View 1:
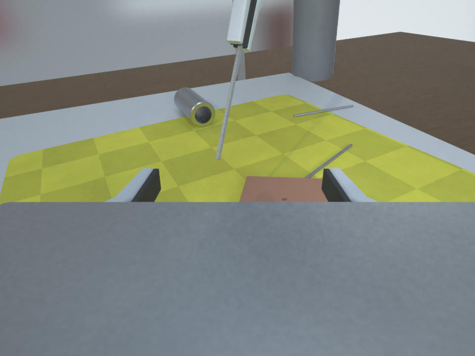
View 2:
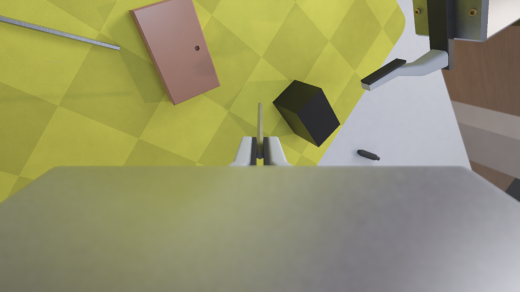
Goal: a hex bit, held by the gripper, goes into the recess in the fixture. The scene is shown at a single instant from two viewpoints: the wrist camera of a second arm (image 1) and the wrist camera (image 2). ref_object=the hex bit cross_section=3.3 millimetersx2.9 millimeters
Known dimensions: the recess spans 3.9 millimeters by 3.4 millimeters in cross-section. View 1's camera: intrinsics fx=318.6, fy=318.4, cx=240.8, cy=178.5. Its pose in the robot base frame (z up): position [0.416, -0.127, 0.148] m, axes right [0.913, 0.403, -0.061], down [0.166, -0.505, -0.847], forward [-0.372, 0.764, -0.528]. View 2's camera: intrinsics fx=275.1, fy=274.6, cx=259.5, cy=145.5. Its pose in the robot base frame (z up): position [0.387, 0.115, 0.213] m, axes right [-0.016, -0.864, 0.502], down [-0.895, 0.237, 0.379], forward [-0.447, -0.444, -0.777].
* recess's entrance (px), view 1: [284, 199]
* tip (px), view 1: [217, 159]
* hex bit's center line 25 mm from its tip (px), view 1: [225, 119]
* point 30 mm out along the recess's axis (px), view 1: [284, 162]
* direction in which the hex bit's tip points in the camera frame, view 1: [-0.20, 0.98, 0.09]
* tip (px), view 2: [259, 104]
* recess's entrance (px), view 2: [197, 48]
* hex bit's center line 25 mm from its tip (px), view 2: [259, 115]
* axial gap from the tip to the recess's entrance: 40.4 mm
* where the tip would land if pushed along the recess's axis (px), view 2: [234, 91]
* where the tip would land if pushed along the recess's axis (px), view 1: [223, 211]
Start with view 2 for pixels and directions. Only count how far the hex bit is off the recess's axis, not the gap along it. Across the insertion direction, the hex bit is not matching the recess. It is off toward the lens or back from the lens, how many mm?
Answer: Back from the lens, 40.4 mm.
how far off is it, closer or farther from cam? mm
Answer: farther, 40.4 mm
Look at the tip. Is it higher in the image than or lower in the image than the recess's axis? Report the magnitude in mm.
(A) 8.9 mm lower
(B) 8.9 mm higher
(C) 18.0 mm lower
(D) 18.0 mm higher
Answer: C
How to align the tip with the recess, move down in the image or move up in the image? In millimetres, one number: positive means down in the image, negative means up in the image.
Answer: -18.0
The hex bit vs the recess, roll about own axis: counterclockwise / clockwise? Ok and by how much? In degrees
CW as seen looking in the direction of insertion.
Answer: Hard to tell from this view: probably between 56 deg clockwise and 6 deg clockwise. A closer look or another angle would help.
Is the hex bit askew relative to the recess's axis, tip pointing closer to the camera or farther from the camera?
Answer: farther
